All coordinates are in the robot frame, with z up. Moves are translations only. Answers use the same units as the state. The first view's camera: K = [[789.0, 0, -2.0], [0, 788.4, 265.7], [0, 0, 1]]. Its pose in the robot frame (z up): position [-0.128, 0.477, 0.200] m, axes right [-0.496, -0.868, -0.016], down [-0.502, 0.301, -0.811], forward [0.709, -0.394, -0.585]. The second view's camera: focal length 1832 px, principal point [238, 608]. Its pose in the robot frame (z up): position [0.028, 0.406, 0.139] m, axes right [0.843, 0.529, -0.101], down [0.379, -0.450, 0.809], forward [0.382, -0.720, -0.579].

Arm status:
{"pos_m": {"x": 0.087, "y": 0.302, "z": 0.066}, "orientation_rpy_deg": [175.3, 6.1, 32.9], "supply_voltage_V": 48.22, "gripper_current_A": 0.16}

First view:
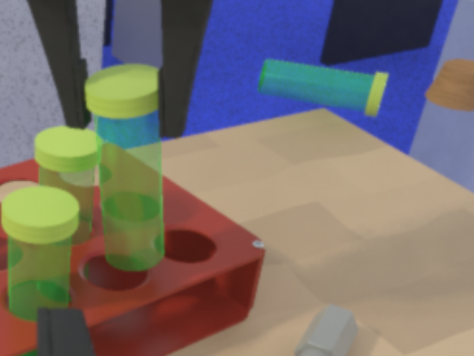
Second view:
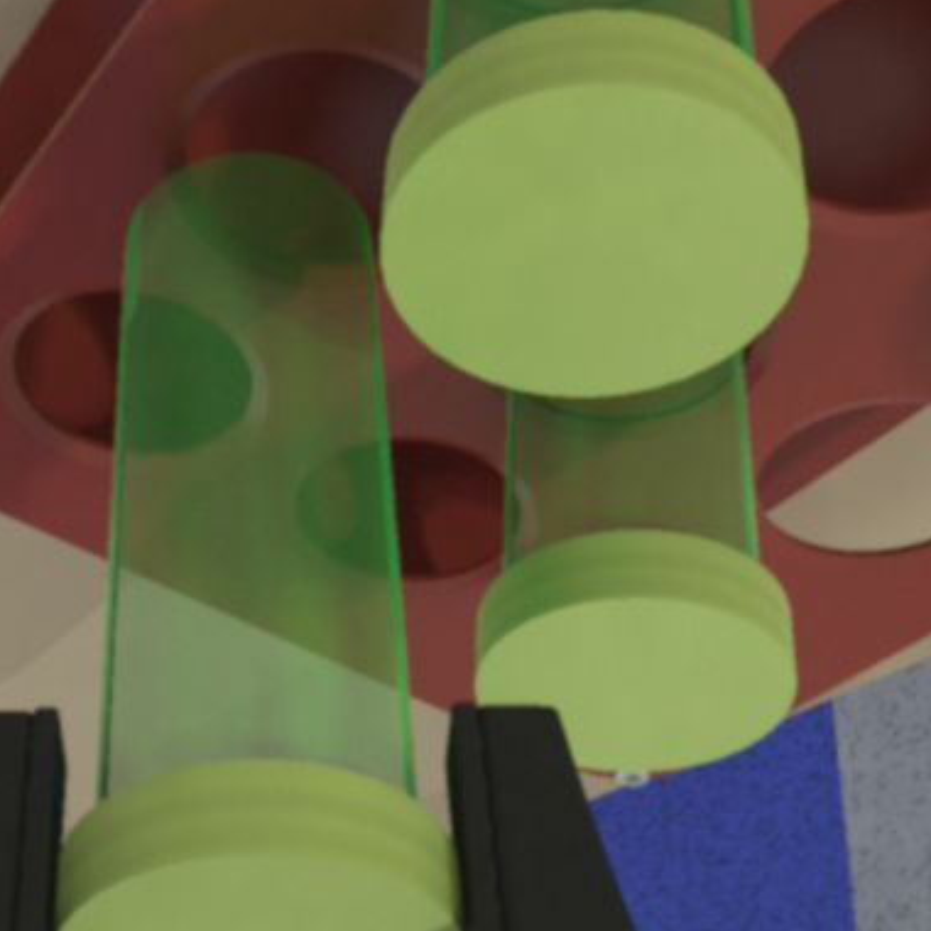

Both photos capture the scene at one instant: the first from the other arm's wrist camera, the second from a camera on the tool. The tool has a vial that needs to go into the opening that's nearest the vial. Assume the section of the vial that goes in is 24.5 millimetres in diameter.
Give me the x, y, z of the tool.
{"x": 0.087, "y": 0.302, "z": 0.066}
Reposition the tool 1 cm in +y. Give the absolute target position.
{"x": 0.087, "y": 0.312, "z": 0.066}
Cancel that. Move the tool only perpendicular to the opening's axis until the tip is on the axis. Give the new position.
{"x": 0.090, "y": 0.309, "z": 0.066}
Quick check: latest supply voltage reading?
48.22 V
